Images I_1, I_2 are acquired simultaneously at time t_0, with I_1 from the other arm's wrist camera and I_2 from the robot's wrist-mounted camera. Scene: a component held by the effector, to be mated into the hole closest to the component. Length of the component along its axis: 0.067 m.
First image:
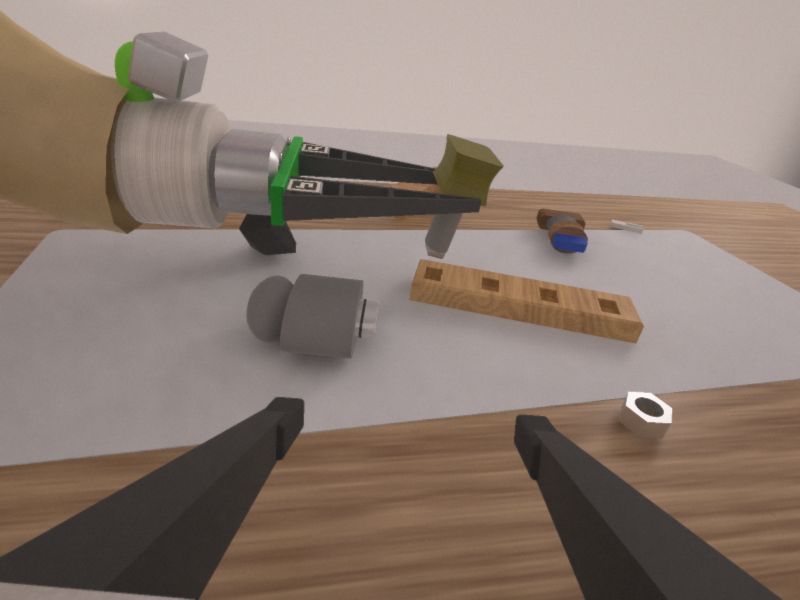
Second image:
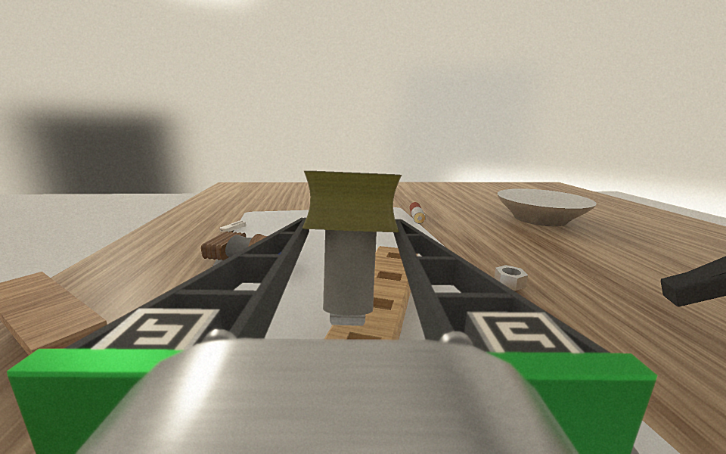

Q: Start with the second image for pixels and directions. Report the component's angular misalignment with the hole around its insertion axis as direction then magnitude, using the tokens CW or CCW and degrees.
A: CCW 15

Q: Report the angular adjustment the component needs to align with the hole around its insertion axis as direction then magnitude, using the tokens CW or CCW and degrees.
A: CW 15

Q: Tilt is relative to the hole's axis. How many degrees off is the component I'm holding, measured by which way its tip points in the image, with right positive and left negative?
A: -2°

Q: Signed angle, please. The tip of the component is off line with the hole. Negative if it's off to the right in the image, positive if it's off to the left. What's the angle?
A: 2°

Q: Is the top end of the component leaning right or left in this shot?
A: Right.

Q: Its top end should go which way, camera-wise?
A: Toward the camera.

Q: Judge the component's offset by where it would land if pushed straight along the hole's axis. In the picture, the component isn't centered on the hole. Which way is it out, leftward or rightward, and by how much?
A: Leftward, 7.2 mm
